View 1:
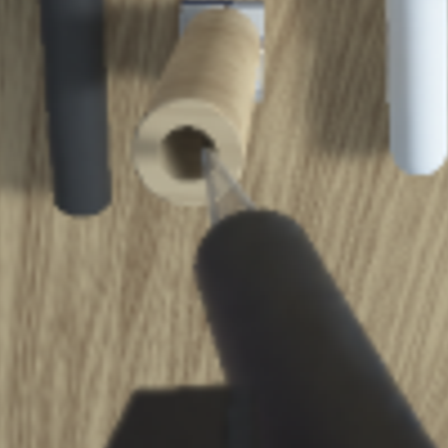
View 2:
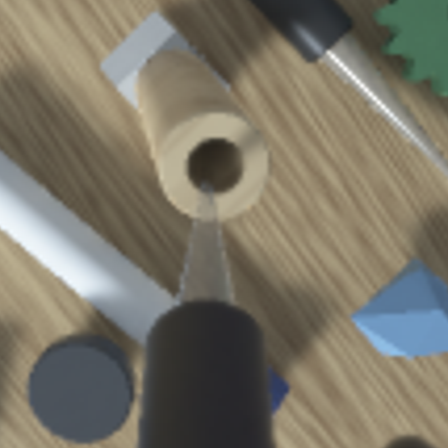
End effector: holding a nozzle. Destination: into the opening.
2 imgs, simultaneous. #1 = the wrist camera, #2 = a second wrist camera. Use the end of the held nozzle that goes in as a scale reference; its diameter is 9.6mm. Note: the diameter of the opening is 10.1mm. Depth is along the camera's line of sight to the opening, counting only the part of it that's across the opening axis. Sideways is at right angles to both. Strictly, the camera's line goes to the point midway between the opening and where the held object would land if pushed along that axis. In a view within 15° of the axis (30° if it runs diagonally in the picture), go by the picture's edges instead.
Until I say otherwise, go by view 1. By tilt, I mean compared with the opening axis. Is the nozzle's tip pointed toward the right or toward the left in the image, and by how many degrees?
Toward the left, 11°
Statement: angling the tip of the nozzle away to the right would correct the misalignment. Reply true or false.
true
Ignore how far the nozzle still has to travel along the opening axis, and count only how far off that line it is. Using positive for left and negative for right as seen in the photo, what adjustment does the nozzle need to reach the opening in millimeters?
+3.0 mm
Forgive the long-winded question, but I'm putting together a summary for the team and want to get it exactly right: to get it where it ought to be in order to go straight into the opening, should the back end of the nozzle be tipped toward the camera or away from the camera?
Away
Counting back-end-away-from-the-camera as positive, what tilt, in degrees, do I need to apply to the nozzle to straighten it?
5 degrees
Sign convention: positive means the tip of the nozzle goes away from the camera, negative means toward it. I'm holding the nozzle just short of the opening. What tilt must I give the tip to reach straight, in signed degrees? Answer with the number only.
-5
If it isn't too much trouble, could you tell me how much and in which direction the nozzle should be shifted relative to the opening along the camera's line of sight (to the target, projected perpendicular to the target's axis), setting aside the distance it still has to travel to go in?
1.9 mm away from the camera
